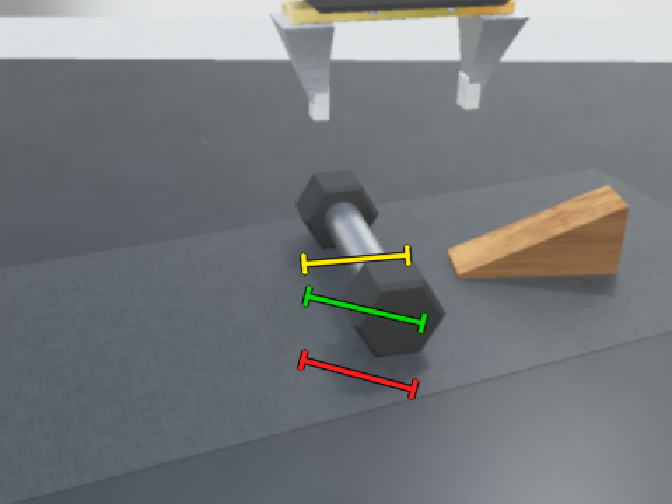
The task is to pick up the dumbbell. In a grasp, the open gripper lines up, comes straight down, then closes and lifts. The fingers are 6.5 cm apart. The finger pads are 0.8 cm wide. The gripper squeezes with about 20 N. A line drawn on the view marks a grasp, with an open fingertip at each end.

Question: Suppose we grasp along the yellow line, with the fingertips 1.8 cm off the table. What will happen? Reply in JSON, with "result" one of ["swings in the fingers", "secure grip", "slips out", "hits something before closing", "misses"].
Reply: {"result": "secure grip"}
